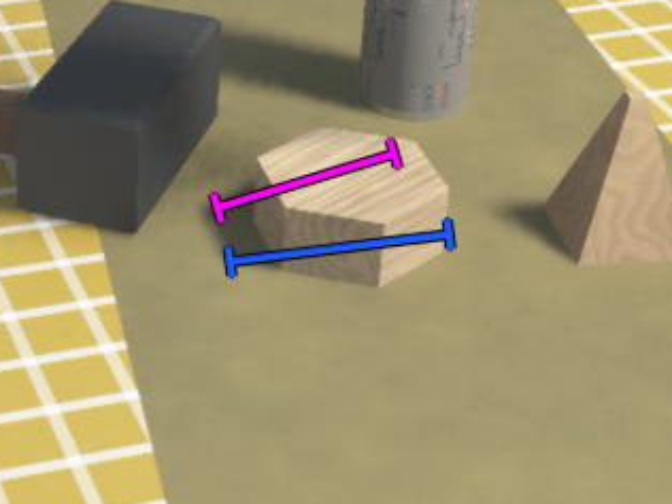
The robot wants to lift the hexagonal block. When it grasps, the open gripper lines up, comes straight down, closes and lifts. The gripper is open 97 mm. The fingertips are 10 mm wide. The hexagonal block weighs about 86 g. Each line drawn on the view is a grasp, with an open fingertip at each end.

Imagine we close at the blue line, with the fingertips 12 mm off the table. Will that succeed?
No.
